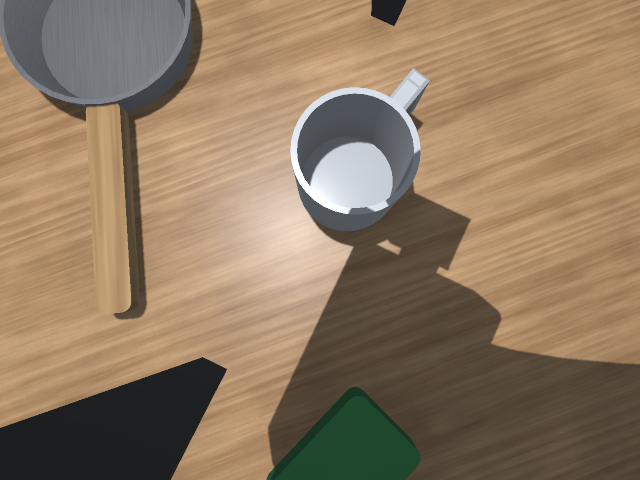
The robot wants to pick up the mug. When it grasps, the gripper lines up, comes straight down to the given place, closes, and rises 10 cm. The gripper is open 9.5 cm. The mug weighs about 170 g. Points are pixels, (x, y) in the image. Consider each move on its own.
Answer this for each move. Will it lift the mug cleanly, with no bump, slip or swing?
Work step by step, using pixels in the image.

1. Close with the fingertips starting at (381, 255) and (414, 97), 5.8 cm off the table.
Way in: a finger hits the mug at (420, 86).
Answer: No.

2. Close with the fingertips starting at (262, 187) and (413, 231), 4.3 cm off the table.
Way in: clear.
The fingers overlap it by 3.6 cm from their tips.
They meet a corner or a slope.
That's too steep for friction to hold.
Answer: No.
